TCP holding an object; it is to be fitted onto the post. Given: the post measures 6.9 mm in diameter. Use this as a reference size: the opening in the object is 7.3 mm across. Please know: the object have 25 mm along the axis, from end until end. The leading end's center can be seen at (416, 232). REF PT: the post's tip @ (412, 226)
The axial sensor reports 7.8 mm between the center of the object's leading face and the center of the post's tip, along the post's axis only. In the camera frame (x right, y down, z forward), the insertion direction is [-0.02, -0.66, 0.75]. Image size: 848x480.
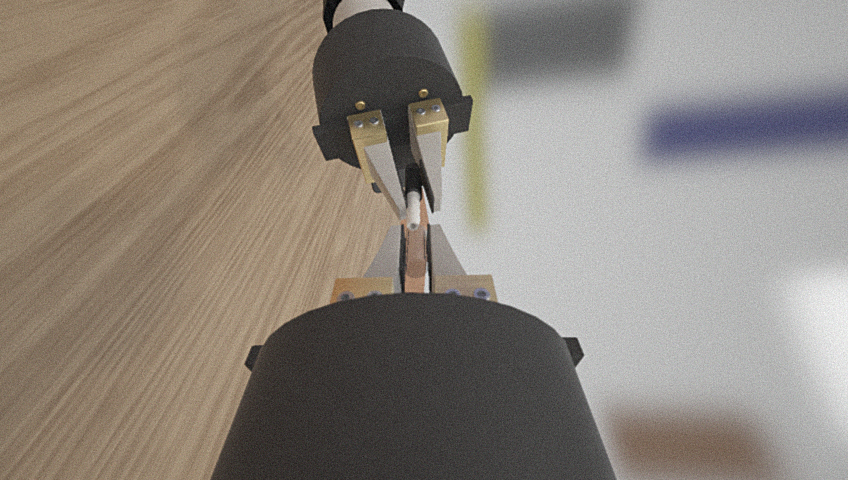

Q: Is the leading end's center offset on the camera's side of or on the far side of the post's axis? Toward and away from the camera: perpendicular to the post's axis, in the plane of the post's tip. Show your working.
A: Leading end at (416, 232), post at (412, 226)
Gap along the axis ≈ 7.8 mm
Pushed straight on, it lands at (416, 221)
Its miss has a component of 4.3 px towards the camera
Scale that way ≈ 1.66 px/mm
Offset = 4.3 / 1.66 = 2.6 mm
Answer: camera's side
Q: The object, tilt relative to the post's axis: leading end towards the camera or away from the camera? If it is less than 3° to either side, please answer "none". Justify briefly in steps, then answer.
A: If it were straight, the object would be seen about 41° from end-on
It's seen about 32° from end-on
Its tail end leans 41 - 32 = 9° towards the camera, so its leading end points away from the camera
Answer: away
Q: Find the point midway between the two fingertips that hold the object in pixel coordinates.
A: (416, 237)
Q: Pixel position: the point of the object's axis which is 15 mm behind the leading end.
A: (416, 252)
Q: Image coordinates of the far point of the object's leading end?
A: (416, 241)
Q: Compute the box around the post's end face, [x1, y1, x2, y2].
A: [407, 221, 418, 230]
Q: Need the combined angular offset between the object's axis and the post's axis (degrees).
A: 10
